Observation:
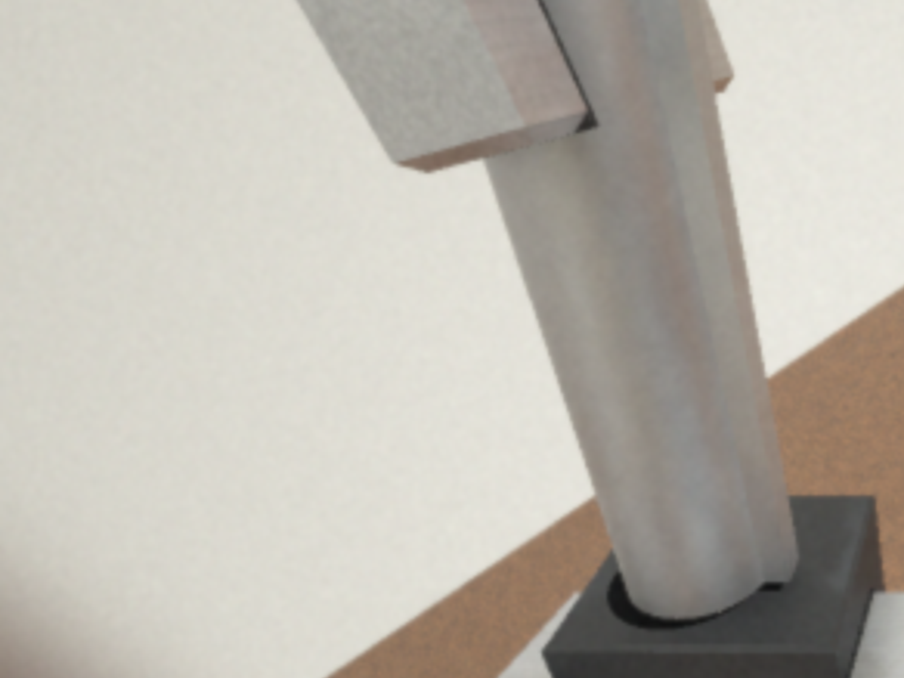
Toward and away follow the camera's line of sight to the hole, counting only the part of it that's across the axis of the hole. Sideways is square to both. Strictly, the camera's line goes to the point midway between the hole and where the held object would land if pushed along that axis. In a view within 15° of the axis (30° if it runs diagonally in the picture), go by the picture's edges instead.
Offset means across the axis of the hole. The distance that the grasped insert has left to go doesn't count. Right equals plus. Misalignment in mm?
2 mm
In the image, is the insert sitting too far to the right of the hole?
Yes
